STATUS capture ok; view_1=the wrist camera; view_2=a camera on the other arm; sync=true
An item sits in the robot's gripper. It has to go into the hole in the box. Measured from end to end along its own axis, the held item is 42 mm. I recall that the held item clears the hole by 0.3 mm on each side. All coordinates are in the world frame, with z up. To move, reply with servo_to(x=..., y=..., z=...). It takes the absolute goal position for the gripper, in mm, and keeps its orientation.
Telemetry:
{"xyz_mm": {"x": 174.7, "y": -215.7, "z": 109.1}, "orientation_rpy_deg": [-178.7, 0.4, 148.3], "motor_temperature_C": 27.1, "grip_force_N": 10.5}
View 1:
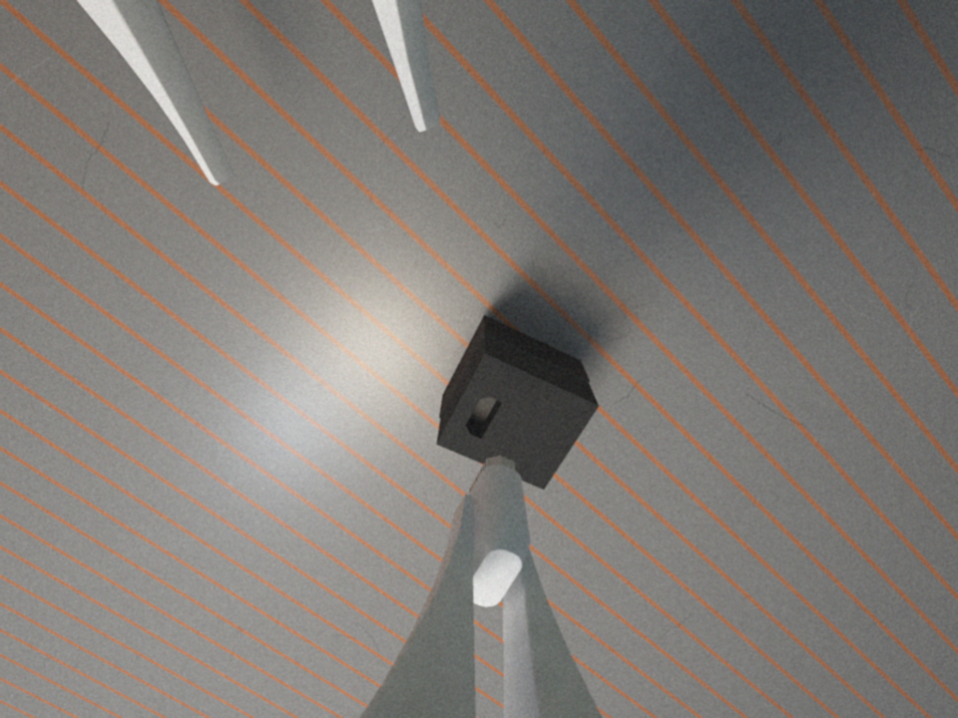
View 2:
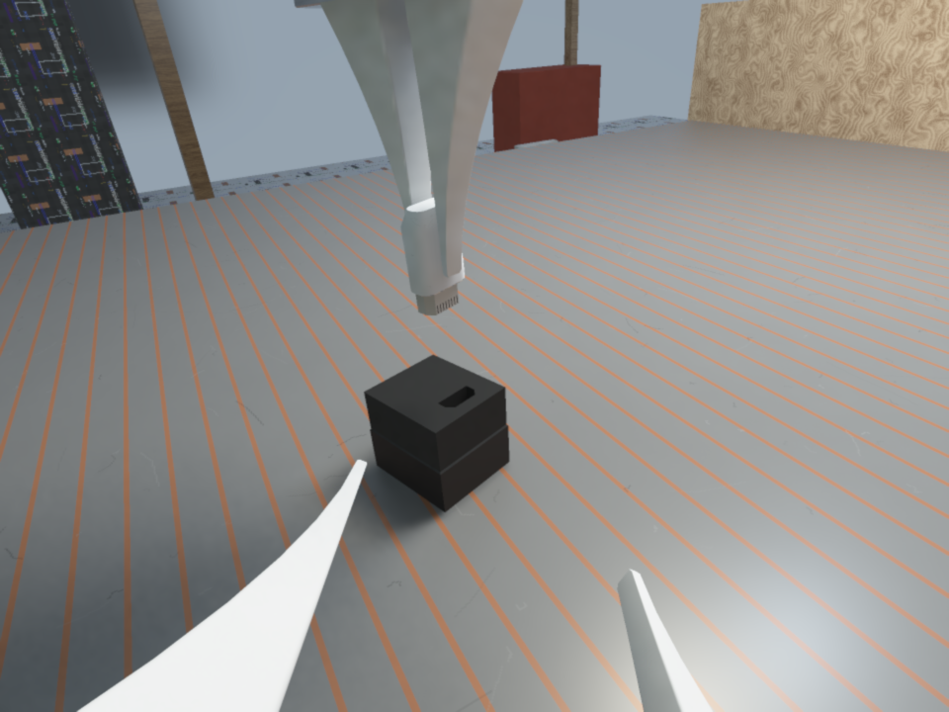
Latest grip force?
10.5 N

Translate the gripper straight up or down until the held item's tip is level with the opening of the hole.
servo_to(x=174.7, y=-215.7, z=61.7)

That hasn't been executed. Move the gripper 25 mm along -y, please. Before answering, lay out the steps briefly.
Now at {"x": 174.7, "y": -215.7, "z": 109.1}
Move by {"x": 0.0, "y": -25.0, "z": 0.0}
x: 174.7 + 0.0 = 174.7
y: -215.7 - 25.0 = -240.7
z: 109.1 + 0.0 = 109.1
Answer: servo_to(x=174.7, y=-240.7, z=109.1)
